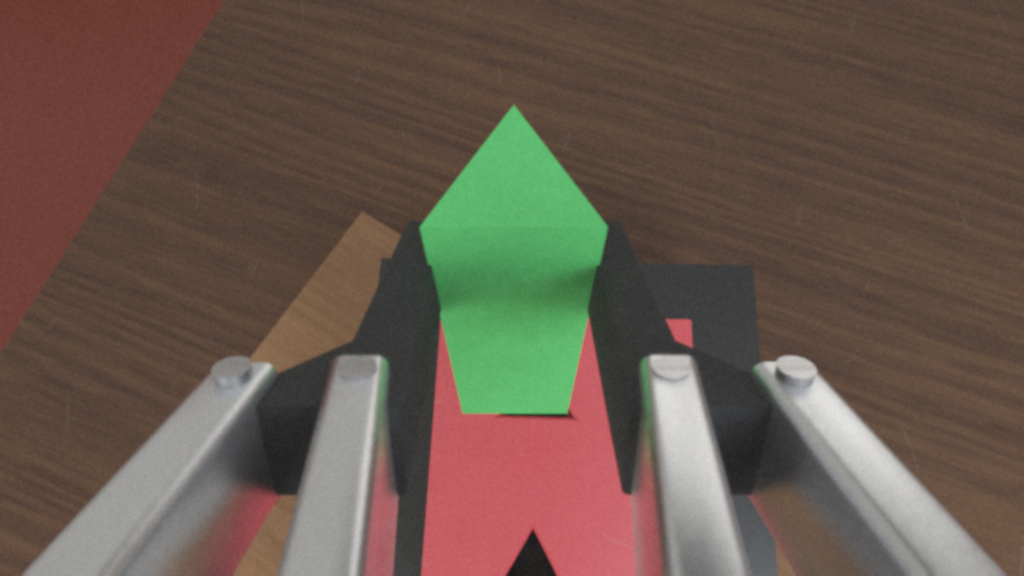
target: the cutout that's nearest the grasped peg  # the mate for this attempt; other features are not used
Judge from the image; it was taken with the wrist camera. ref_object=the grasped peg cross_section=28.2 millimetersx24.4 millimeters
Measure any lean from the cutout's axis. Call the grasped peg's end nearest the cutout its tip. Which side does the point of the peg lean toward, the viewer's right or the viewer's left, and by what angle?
The viewer's left, 3°
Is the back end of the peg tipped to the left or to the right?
right
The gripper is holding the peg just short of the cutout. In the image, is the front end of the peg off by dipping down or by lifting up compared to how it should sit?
down
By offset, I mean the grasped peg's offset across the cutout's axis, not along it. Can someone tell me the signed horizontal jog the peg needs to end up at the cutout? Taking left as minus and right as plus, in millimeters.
+4.7 mm
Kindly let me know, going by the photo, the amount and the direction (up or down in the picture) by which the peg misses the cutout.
Down, 9.1 mm
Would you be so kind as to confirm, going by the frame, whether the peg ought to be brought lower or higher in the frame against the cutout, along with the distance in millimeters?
Higher, 9.1 mm
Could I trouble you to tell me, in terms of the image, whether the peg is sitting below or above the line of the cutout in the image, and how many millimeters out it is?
Below, 9.1 mm
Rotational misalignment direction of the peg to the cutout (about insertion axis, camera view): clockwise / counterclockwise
counterclockwise
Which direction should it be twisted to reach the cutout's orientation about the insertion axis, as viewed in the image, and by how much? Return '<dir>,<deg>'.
clockwise,2
